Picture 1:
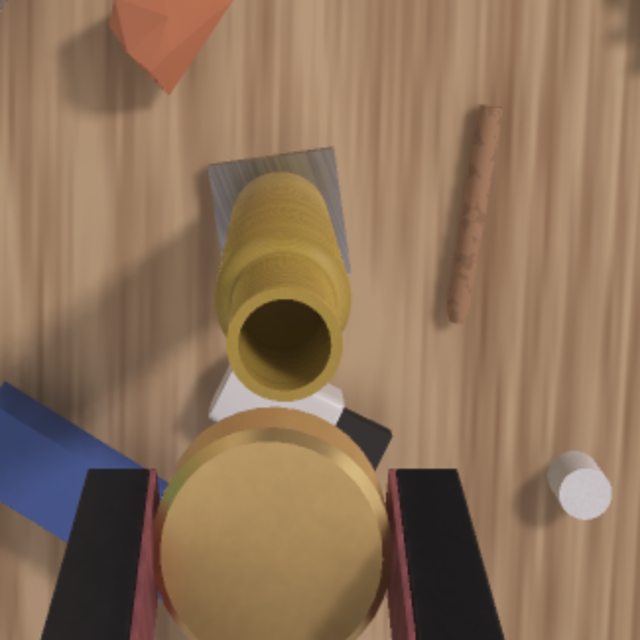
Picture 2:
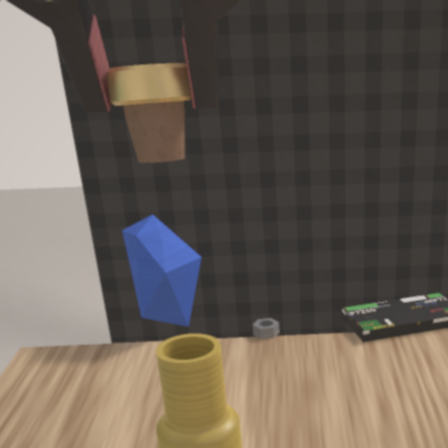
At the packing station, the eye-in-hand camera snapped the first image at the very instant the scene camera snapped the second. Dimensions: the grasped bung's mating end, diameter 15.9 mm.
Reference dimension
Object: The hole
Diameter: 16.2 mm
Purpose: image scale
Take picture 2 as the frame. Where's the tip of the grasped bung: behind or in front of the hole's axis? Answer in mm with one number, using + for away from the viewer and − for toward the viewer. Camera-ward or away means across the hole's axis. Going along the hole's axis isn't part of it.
4
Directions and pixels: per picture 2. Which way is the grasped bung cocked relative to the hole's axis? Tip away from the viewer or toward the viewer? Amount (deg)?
Toward, 7°
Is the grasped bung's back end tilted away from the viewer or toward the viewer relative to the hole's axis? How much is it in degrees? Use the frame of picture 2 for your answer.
Away, 7°
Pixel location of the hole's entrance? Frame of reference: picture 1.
(284, 345)
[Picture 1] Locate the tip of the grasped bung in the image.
(278, 466)
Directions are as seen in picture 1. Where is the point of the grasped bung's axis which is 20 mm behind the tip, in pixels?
(272, 536)
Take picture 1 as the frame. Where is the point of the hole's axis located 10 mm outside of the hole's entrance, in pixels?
(285, 364)
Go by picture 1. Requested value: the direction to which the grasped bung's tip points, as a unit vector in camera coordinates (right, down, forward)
[0.03, 0.04, 1.00]
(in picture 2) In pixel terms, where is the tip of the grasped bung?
(161, 160)
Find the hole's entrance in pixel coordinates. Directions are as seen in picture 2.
(188, 347)
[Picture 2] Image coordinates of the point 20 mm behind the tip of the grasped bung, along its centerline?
(150, 83)
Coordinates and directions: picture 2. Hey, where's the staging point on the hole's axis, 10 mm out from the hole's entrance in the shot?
(184, 318)
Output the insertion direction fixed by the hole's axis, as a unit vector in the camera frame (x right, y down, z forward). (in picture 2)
[0.03, 0.88, 0.47]
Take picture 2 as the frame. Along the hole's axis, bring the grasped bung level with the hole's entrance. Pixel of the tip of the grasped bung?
(185, 342)
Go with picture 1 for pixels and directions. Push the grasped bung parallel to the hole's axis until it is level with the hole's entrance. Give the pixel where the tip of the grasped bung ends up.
(276, 321)
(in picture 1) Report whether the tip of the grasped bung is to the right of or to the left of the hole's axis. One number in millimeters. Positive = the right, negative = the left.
-1
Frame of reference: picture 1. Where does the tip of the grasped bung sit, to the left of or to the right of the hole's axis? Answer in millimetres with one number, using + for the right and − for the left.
-1
